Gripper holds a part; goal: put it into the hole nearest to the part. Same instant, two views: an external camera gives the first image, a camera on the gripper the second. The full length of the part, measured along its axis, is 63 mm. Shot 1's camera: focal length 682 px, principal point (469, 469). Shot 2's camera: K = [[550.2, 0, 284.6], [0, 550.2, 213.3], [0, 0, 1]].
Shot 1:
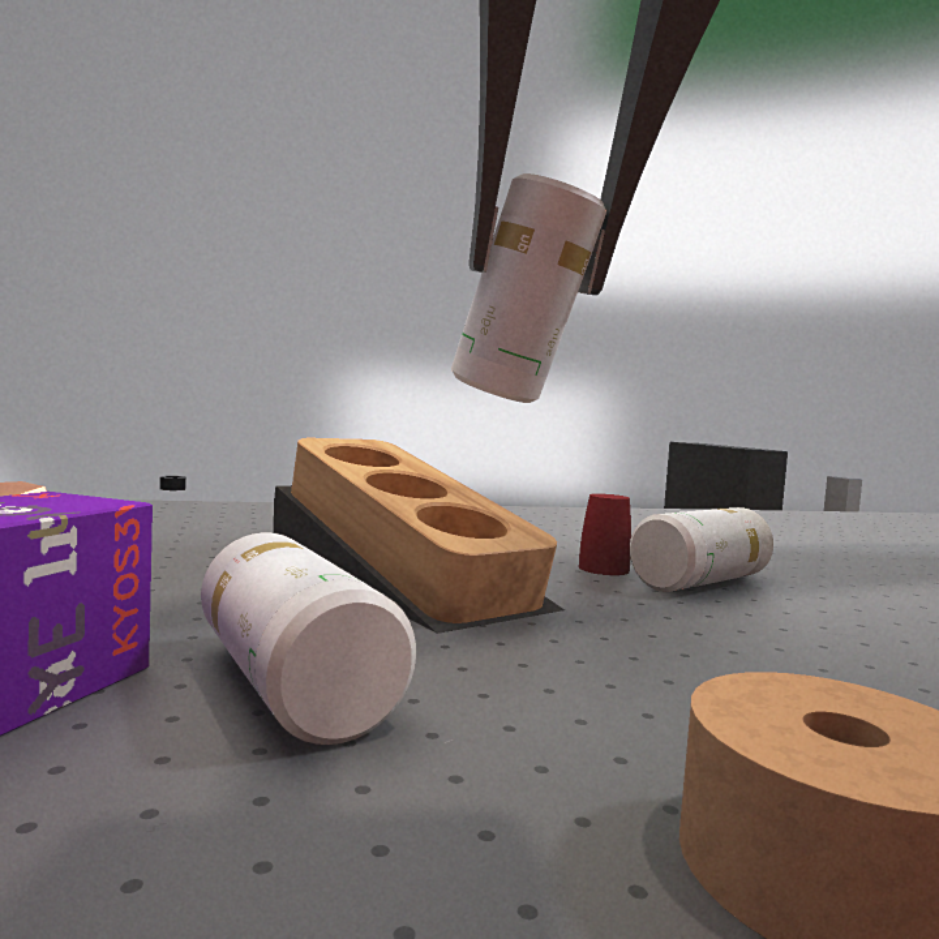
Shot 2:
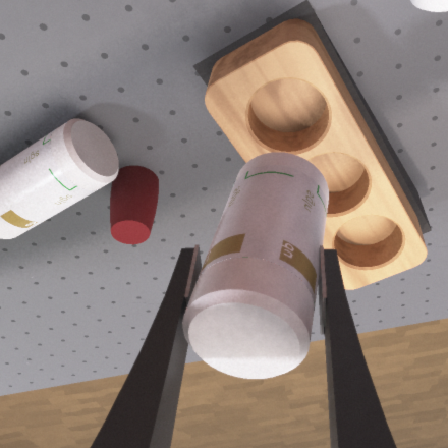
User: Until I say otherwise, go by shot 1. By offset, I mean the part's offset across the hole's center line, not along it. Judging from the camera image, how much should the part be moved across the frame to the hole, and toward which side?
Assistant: 1.3 mm toward the left

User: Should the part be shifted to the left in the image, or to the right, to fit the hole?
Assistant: It should be shifted to the left.

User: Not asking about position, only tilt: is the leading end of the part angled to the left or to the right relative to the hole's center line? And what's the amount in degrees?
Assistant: Left, 7°

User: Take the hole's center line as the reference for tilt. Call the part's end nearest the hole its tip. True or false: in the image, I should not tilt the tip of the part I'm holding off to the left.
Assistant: True

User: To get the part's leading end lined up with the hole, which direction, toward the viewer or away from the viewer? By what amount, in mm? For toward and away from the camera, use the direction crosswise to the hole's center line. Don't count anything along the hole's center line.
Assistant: Toward, 1.9 mm

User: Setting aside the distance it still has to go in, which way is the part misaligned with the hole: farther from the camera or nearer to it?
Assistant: Farther
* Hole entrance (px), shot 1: (462, 519)
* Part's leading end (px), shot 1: (493, 388)
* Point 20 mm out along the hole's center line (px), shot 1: (474, 462)
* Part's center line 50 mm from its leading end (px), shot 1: (547, 232)
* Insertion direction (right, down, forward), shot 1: [-0.19, 0.95, 0.25]
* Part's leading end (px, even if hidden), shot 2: (282, 189)
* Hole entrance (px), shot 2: (288, 118)
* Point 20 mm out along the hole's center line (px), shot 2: (288, 145)
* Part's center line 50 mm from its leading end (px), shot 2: (253, 303)
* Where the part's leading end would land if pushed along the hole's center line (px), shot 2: (284, 122)
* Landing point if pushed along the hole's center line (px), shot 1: (466, 518)
